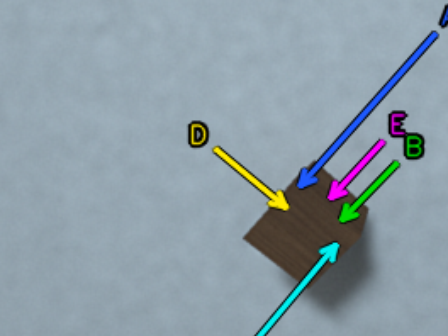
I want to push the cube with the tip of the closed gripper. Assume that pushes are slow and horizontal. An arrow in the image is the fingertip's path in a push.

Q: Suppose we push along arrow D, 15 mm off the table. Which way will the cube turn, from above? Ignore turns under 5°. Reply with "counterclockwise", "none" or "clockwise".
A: none

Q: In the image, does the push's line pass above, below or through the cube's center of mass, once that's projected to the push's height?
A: Through it

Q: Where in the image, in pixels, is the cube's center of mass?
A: (311, 222)

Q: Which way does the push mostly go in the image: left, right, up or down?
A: right
